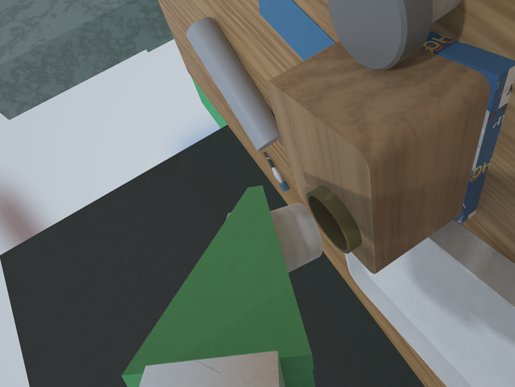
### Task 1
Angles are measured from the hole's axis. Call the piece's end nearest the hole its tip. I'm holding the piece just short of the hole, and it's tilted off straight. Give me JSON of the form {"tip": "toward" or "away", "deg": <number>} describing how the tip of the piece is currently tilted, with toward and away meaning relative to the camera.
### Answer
{"tip": "away", "deg": 10}
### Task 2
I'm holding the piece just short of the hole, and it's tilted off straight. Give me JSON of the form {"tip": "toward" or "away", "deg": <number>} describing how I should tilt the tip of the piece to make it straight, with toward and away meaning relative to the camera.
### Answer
{"tip": "toward", "deg": 10}
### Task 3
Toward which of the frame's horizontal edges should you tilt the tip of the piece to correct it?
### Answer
Toward the top edge
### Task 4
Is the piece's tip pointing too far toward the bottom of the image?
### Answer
Yes
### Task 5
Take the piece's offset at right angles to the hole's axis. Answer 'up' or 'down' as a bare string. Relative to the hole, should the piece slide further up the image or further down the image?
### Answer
down
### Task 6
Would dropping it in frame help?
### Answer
Yes
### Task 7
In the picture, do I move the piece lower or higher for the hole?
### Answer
Move it lower in the picture.
